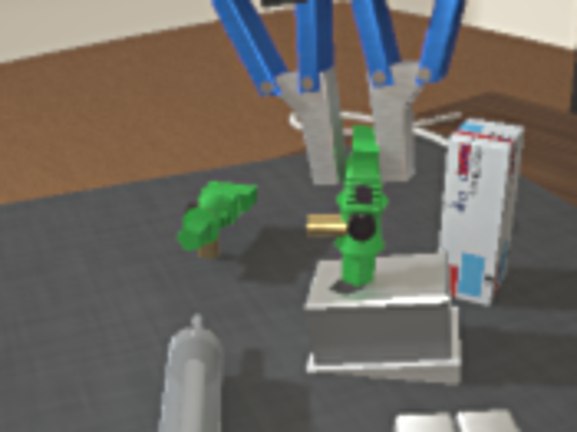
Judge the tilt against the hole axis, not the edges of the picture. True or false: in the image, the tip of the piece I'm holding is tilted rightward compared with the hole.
False

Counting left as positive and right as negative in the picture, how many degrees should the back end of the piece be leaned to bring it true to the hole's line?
10°

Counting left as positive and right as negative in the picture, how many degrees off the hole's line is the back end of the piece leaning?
-10°

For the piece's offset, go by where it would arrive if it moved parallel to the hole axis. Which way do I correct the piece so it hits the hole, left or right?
left
